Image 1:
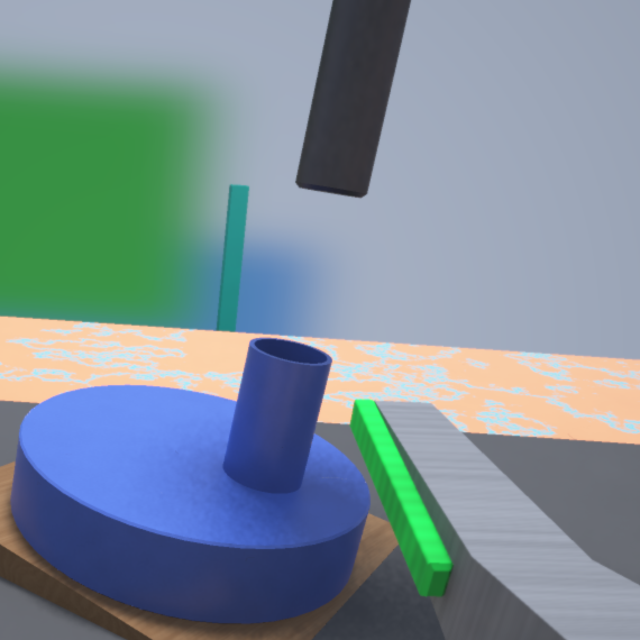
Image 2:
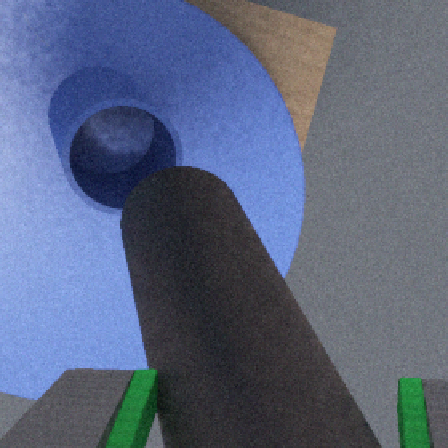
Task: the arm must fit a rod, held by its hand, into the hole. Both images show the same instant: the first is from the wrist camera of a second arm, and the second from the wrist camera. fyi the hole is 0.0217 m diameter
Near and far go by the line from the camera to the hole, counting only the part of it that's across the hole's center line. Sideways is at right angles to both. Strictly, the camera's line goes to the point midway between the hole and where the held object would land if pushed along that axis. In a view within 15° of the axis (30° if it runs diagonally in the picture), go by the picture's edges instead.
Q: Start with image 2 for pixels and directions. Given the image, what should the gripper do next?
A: Tilt the rod's rear end 4° right, pivoting on its tip. Move the rod 2.9 mm left. Then push it straight in.
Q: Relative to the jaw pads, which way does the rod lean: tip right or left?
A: left
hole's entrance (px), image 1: (290, 350)
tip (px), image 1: (329, 192)
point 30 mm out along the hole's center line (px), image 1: (313, 251)
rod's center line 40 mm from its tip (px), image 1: (362, 40)
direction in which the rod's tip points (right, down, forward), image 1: [-0.16, 0.96, 0.21]
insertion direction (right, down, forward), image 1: [-0.16, 0.95, 0.28]
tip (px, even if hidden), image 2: (181, 222)
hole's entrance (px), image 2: (124, 158)
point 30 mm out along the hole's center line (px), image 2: (147, 199)
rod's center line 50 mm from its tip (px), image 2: (236, 367)
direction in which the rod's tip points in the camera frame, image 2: [-0.28, -0.42, 0.87]
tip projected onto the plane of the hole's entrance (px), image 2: (137, 153)
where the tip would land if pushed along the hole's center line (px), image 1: (292, 353)
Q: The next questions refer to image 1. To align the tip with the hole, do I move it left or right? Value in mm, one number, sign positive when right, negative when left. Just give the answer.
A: -0.7
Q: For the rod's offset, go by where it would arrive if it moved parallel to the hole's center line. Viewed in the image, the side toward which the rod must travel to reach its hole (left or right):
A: Left
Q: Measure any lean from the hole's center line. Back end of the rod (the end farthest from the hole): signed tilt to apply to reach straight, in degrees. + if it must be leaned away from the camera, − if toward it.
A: -4°
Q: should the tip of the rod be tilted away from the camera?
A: yes
